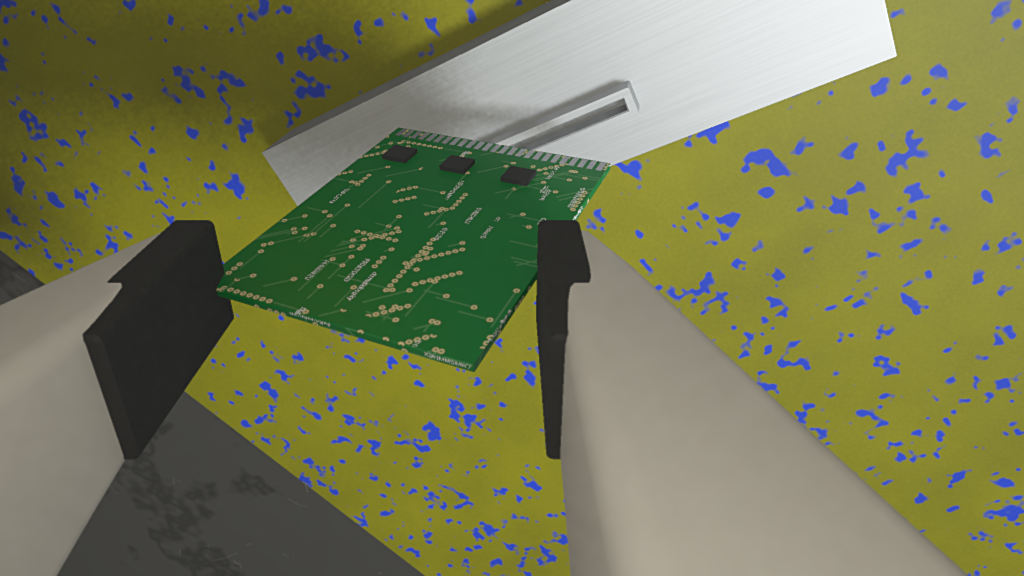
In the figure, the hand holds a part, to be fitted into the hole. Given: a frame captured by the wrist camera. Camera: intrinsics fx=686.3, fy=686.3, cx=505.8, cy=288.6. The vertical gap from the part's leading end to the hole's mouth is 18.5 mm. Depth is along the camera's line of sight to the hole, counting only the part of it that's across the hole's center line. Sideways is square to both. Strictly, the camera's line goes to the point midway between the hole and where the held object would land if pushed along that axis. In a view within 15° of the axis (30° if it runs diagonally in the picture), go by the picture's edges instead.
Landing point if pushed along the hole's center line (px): (513, 120)
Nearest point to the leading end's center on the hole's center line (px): (512, 175)
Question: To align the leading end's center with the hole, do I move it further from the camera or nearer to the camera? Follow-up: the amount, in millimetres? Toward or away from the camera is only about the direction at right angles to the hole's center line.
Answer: Further, 4.7 mm
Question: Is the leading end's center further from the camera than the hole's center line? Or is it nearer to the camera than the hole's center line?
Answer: Nearer
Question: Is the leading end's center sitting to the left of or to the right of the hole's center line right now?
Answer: Left
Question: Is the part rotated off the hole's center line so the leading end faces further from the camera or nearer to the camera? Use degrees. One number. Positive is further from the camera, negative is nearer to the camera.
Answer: -11
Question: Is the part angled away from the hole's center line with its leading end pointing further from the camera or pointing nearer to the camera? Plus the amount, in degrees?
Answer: Nearer, 11°
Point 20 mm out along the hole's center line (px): (511, 178)
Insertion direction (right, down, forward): [0.18, -0.53, 0.83]
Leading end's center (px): (498, 147)
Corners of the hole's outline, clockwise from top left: (433, 178), (623, 99), (627, 110), (438, 188)
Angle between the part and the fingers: 26°
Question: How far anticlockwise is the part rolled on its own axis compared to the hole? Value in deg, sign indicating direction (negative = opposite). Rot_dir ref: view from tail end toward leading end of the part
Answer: -26
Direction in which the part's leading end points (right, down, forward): [0.41, -0.57, 0.71]
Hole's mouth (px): (525, 146)
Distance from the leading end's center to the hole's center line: 7.2 mm
